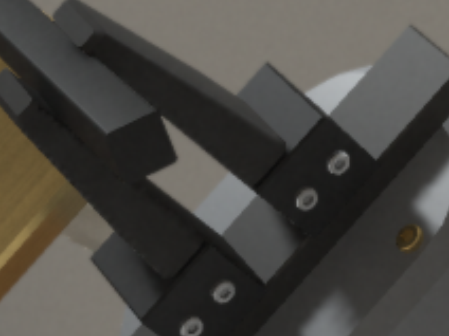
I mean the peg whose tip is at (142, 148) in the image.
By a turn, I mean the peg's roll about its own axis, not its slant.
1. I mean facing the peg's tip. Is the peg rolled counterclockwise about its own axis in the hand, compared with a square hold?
No
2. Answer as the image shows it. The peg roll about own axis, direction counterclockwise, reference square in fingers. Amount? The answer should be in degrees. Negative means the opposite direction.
-26
